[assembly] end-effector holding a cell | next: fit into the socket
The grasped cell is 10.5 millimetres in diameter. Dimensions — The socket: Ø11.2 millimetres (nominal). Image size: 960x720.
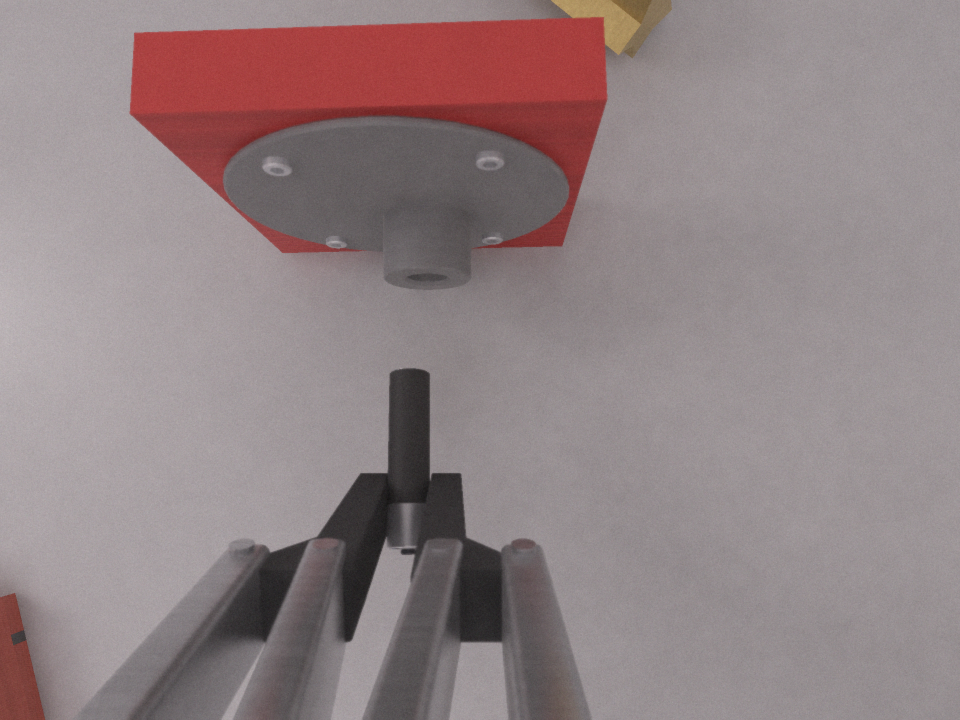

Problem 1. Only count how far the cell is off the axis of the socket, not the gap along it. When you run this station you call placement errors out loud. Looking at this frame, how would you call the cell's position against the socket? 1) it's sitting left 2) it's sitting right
1

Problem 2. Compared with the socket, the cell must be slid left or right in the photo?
Right

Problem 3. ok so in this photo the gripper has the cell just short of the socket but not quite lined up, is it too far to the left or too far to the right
too far to the left

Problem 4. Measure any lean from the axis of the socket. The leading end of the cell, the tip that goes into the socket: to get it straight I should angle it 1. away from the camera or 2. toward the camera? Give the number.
2

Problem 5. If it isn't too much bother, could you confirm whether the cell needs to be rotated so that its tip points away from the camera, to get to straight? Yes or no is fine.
No

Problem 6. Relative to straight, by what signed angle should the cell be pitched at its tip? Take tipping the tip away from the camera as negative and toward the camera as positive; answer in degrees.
+10°

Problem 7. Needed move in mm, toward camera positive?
-8.3 mm

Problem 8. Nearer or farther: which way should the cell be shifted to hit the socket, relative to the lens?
Farther
